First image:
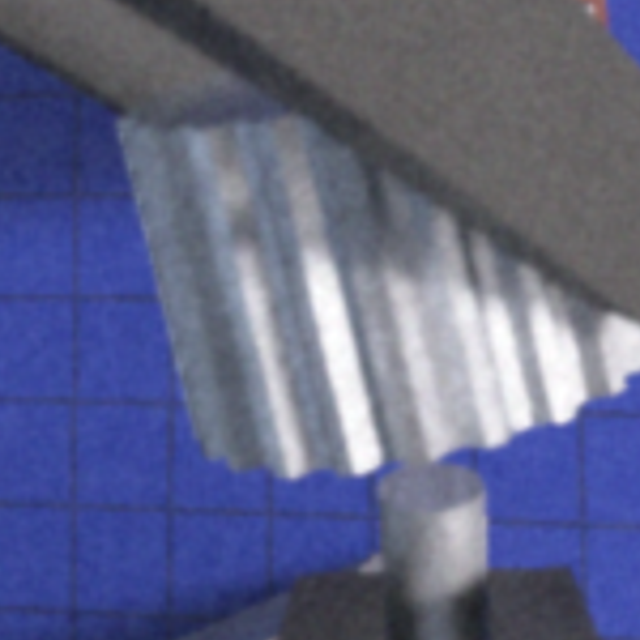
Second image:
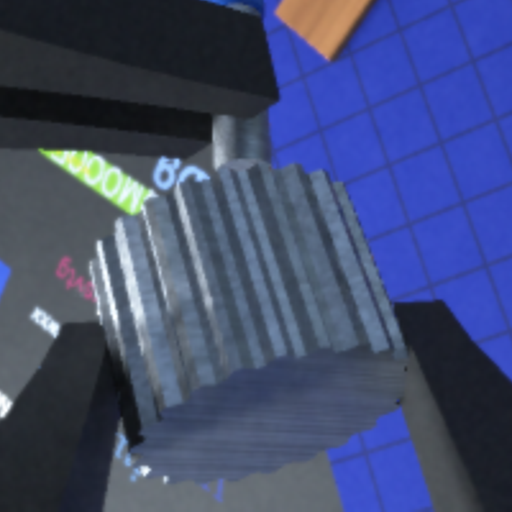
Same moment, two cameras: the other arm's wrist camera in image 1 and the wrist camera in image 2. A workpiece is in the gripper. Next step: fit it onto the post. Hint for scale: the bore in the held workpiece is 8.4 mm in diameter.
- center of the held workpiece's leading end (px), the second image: (222, 240)
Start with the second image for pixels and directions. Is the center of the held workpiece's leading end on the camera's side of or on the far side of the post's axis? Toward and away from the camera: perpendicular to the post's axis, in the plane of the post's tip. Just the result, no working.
camera's side
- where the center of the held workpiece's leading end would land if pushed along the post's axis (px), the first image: (436, 514)
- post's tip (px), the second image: (244, 172)
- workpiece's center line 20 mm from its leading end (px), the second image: (266, 387)
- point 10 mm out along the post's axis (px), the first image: (426, 364)
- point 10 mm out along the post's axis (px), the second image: (248, 240)
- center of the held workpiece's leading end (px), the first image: (430, 376)
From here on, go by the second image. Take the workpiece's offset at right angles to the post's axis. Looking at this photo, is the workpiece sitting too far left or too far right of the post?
It's sitting too far left.
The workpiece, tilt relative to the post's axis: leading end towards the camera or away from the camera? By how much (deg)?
away, 4°
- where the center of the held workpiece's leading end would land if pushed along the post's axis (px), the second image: (218, 165)
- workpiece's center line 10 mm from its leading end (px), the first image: (399, 246)
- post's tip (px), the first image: (431, 486)
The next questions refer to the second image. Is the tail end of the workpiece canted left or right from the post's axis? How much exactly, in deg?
right, 12°
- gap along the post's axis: 10.9 mm
